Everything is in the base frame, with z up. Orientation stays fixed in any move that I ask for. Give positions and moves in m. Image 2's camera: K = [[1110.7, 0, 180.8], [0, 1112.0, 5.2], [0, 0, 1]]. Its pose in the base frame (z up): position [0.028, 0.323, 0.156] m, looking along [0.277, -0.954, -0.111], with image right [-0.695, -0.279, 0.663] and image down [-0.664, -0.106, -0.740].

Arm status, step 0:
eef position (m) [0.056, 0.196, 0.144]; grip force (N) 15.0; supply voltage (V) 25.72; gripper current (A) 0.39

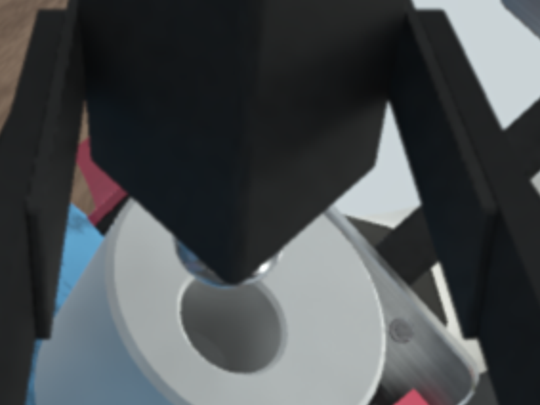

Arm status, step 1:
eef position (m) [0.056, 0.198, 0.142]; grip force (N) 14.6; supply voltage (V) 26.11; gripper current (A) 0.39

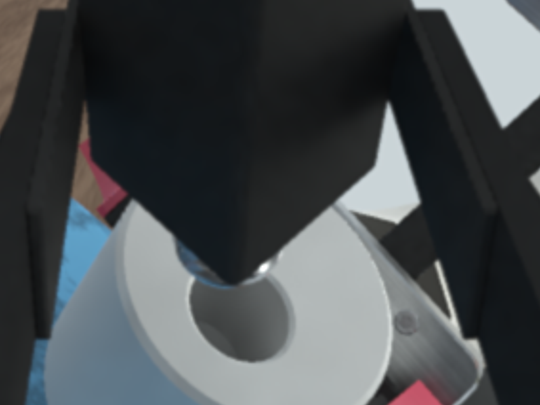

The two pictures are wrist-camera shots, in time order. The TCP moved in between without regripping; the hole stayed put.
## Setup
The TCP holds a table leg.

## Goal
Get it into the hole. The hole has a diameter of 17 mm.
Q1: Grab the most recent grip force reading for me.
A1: 14.6 N
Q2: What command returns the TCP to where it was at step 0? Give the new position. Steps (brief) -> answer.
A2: Now at [0.056, 0.198, 0.142]
Move by [0.000, -0.002, 0.002]
x: 0.056 + 0.000 = 0.056
y: 0.198 - 0.002 = 0.196
z: 0.142 + 0.002 = 0.144
Answer: [0.056, 0.196, 0.144]
